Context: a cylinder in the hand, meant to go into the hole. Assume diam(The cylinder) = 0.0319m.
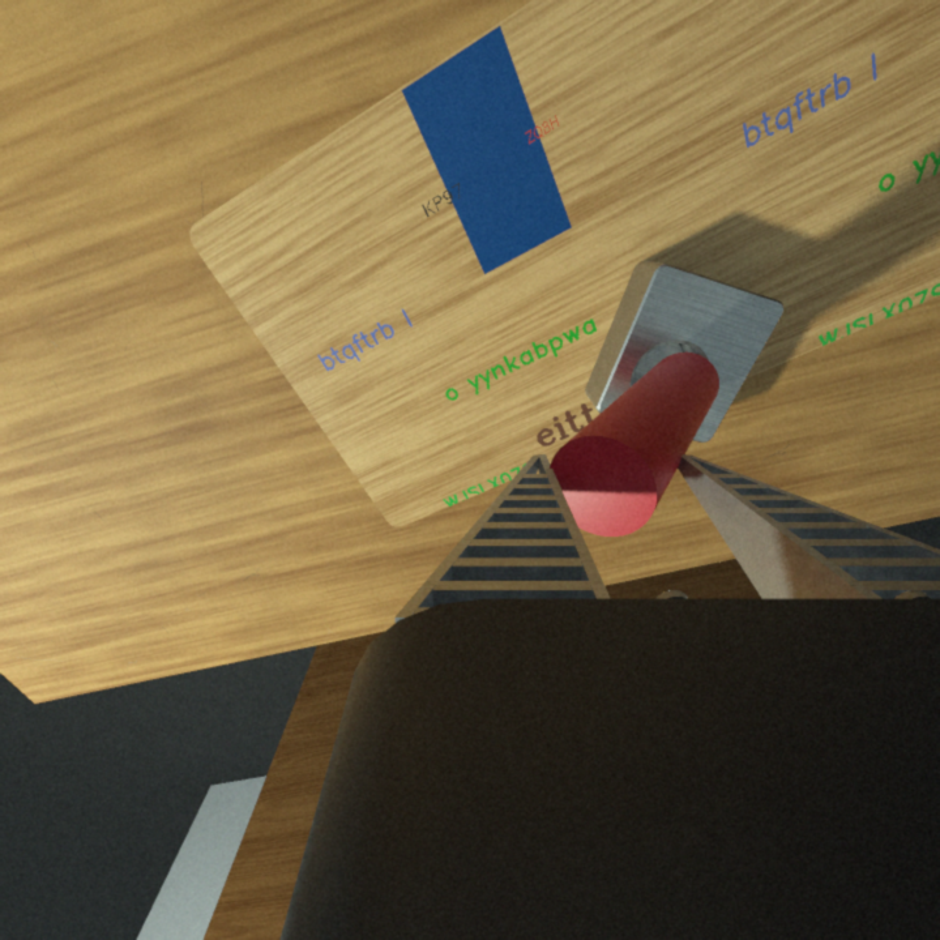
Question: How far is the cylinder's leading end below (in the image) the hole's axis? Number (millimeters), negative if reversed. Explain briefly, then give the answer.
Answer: Tip at (682, 385), hole at (669, 380)
Gap along the axis ≈ 15.4 mm
Pushed straight in, it lands at (670, 376)
Its miss has a component of 3.6 px toward the top of the picture
Scale that way ≈ 1.93 px/mm
Offset = 3.6 / 1.93 = 1.9 mm
Answer: -1.9

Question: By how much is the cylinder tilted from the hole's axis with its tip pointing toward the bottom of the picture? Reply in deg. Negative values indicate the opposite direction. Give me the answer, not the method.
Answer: 0

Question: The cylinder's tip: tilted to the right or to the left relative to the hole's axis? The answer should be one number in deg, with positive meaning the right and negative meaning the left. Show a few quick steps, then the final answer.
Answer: Tip at (682, 385)
50 mm back along its center line: (658, 415)
If it were straight, that would be at (734, 422)
The difference has a component of 68.0 px to the left
At about 2.52 px/mm, that's 68.0 / 2.52 = 27.0 mm
Its back end leans asin(27.0 / 50) = 33° that way, so its tip points to the right
Answer: +33

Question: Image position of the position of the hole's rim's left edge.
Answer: (634, 380)

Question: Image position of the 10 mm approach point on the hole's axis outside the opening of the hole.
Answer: (677, 385)

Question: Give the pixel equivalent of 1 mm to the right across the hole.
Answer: 1.9

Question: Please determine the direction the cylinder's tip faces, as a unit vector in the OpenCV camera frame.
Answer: [0.54, -0.38, 0.75]

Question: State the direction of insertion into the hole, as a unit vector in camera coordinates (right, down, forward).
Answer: [0.00, -0.46, 0.89]
